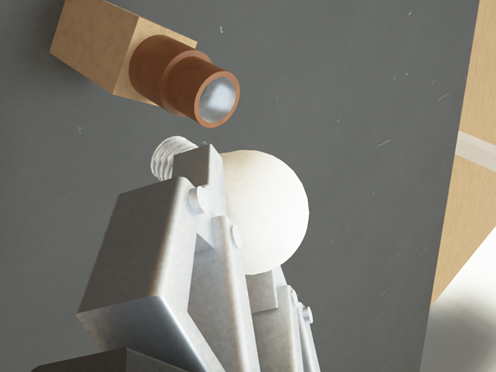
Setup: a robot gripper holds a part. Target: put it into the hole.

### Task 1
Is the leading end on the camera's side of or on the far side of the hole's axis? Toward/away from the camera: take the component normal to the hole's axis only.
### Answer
camera's side
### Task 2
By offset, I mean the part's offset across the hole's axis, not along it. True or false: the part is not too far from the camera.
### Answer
True
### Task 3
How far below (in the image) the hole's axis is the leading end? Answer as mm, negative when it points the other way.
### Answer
21.7
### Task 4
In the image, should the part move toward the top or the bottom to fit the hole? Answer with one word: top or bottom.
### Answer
top
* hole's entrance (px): (217, 100)
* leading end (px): (169, 157)
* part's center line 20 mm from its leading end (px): (215, 190)
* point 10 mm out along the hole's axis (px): (239, 111)
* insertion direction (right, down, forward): [-0.68, -0.45, 0.58]
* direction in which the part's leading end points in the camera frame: [-0.68, -0.45, 0.58]
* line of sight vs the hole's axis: 46.5°
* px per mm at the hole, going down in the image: 3.3
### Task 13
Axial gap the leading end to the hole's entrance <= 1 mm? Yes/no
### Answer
no
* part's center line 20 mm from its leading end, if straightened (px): (215, 190)
